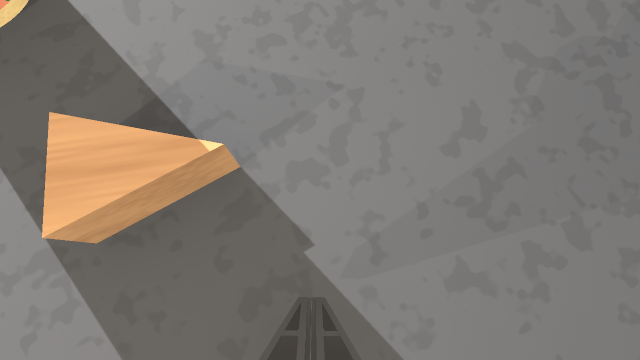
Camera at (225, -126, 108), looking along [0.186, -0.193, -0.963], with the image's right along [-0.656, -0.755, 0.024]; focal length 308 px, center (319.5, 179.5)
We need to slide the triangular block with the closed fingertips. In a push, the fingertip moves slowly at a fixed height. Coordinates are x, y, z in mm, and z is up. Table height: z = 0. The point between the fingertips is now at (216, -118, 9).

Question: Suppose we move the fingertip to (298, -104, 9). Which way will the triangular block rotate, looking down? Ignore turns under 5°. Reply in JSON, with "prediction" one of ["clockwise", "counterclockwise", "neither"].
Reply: {"prediction": "counterclockwise"}
